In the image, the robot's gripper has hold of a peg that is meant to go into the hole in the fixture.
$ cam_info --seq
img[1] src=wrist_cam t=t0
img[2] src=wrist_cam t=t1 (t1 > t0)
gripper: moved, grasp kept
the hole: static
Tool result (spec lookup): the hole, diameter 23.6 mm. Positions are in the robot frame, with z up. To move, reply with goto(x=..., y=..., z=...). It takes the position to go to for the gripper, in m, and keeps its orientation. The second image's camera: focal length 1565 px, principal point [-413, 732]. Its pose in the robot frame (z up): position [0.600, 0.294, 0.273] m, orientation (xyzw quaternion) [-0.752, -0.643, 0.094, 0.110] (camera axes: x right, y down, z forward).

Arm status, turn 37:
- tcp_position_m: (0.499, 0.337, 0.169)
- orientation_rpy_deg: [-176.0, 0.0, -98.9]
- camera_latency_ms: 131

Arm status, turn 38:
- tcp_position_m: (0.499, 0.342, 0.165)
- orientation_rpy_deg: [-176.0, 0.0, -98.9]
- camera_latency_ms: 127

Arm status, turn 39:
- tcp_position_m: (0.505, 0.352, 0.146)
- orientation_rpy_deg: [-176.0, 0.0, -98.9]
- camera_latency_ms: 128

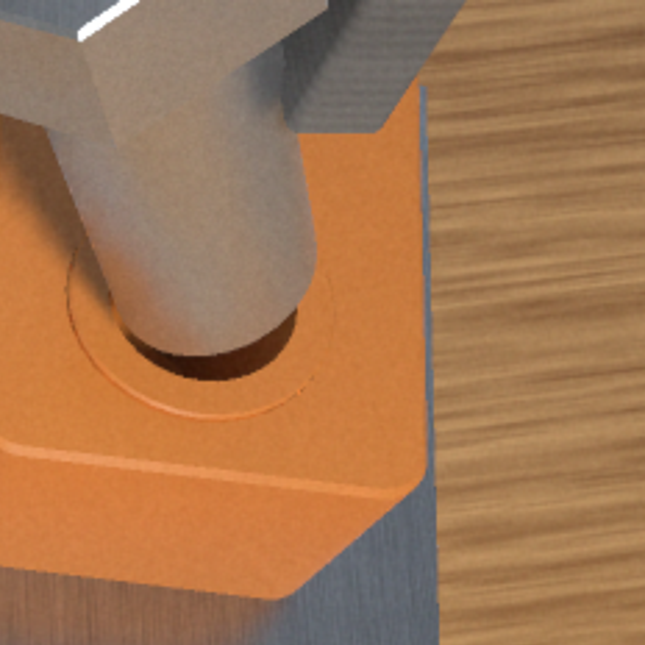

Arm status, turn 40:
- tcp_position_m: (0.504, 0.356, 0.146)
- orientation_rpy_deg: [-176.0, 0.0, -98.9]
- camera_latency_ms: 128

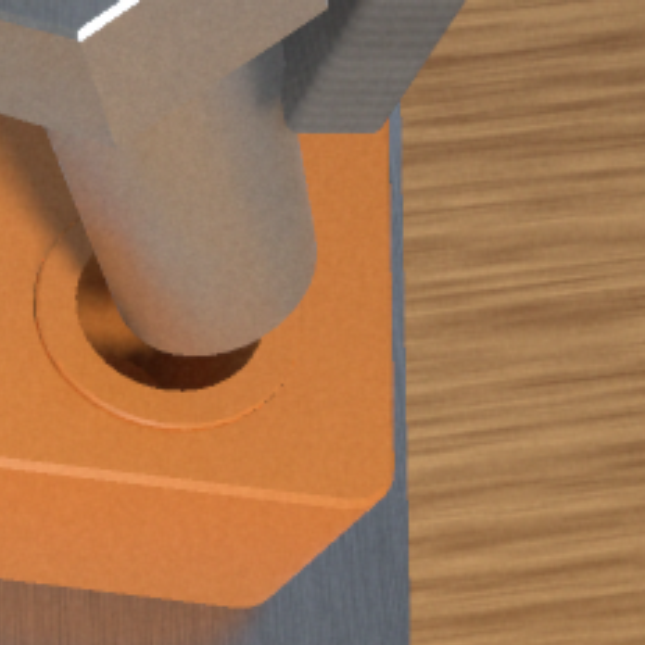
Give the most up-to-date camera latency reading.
128 ms
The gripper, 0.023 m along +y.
goto(x=0.504, y=0.379, z=0.146)
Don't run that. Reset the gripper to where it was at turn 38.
goto(x=0.499, y=0.342, z=0.165)
